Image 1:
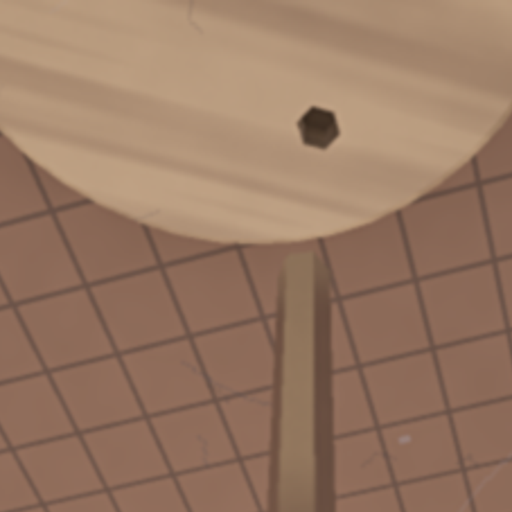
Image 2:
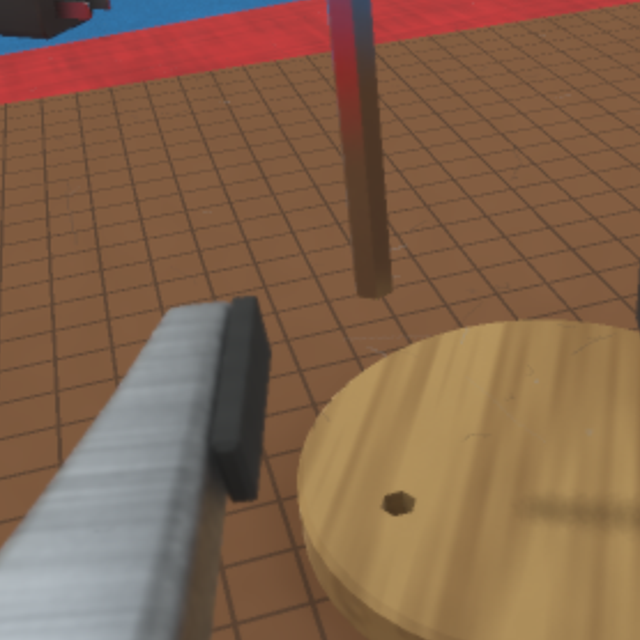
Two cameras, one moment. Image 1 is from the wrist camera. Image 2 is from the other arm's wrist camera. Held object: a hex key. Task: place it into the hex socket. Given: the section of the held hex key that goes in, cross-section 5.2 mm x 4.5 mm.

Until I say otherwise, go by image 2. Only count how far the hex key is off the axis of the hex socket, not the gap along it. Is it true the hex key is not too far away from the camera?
No
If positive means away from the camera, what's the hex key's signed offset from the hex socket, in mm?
+0.9 mm
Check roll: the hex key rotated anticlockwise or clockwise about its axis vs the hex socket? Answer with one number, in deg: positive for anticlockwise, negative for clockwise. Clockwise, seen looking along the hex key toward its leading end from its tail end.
22.0
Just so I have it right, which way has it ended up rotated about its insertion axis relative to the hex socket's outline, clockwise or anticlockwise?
Anticlockwise
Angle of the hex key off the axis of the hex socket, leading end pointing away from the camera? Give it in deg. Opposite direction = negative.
1.2
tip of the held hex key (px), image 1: (303, 272)
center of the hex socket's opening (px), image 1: (318, 128)
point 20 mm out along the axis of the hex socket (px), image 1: (315, 195)
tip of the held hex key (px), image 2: (374, 290)
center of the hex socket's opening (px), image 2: (398, 503)
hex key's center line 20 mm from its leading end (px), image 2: (361, 146)
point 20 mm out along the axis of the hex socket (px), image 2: (390, 395)
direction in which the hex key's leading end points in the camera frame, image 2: [0.07, 0.83, 0.56]
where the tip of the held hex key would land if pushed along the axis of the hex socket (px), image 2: (391, 500)
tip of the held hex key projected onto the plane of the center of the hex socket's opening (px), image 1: (311, 136)
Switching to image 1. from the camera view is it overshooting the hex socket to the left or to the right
to the left
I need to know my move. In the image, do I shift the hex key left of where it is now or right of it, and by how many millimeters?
Right of it, 0.8 mm
